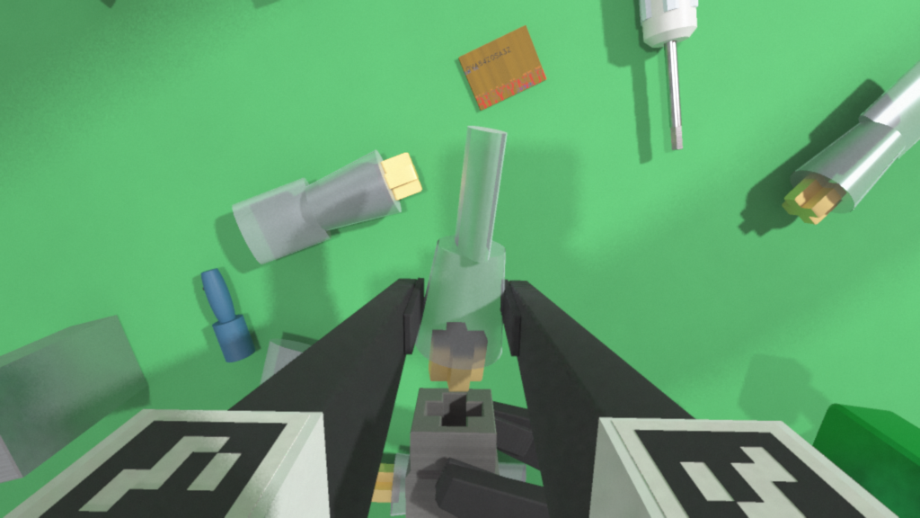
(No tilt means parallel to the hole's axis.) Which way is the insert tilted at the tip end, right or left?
Left
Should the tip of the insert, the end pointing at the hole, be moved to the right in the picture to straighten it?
Yes
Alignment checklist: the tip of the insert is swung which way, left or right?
left
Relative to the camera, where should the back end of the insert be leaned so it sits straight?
Away from the camera
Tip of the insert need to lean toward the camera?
Yes
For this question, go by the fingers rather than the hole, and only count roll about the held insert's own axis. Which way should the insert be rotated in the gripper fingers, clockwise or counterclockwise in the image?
Clockwise
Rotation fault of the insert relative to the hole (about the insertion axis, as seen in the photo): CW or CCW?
CCW
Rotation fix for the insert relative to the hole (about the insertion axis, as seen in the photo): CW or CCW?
CW
